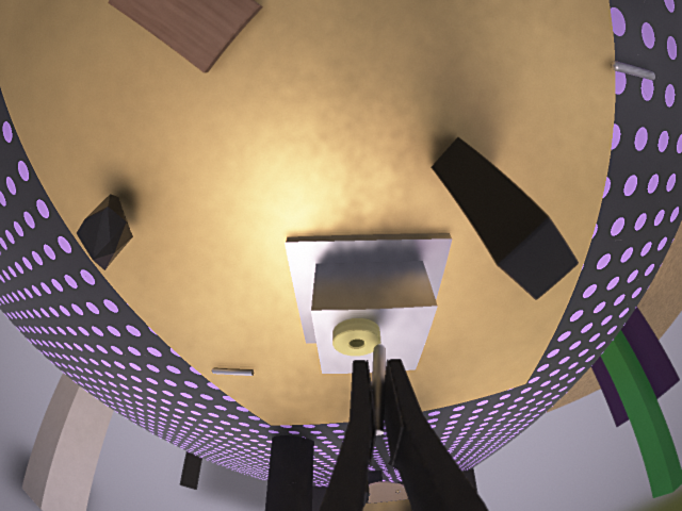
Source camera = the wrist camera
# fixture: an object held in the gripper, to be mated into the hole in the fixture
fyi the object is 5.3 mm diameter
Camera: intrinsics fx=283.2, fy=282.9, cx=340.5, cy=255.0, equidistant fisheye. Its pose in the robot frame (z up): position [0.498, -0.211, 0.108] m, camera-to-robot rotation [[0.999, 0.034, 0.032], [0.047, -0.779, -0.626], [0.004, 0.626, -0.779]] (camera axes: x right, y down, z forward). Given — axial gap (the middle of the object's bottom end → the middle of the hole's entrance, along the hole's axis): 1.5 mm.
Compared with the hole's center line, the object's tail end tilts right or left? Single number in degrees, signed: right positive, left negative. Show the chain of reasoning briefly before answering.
Leading end at (379, 345)
30 mm back along its center line: (377, 409)
If it were straight, that would be at (386, 411)
The difference has a component of 9.0 px left
At about 2.76 px/mm, that's 9.0 / 2.76 = 3.3 mm
Its tail end leans asin(3.3 / 30) = 6° that way, so its leading end points right
Answer: -6

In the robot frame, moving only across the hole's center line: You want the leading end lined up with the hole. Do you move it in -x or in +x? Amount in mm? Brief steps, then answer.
Move right ≈ -9.6 mm, along [0.99, 0.16, 0.00]
Move away from the camera ≈ -0.1 mm, along [0.16, -0.99, 0.00]
x: -9.6 × 0.99 + -0.1 × 0.16 = -9.5 mm
Answer: 9.5 mm -x

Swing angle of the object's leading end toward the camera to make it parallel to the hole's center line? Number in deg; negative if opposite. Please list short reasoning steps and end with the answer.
Leading end at (379, 345)
30 mm back along its center line: (377, 409)
If it were straight, that would be at (386, 411)
The difference has a component of 2.2 px toward the camera
At about 0.88 px/mm, that's 2.2 / 0.88 = 2.5 mm
Its tail end leans asin(2.5 / 30) = 5° that way, so its leading end points away from the camera
Answer: +5

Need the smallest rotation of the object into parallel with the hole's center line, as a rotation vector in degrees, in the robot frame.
[4, 7, 0]

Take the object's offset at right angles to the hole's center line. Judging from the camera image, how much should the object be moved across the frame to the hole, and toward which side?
9.6 mm toward the left

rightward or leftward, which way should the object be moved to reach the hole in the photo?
leftward

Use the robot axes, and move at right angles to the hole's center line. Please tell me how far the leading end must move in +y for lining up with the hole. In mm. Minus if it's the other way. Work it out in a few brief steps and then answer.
Move right ≈ -9.6 mm, along [0.99, 0.16, 0.00]
Move away from the camera ≈ -0.1 mm, along [0.16, -0.99, 0.00]
y: -9.6 × 0.16 + -0.1 × -0.99 = -1.4 mm
Answer: -1.4

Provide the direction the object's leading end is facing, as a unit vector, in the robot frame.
[0.12, -0.06, -0.99]

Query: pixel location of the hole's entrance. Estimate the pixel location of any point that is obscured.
(356, 344)

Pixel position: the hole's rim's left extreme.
(349, 344)

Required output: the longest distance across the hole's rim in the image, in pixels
16

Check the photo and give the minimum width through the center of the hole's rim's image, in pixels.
8

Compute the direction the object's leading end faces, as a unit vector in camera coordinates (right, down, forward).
[0.11, -0.57, 0.82]

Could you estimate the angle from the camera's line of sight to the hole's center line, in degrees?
57

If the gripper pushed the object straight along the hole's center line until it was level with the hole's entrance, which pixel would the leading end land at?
(379, 342)

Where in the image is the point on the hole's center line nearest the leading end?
(357, 347)
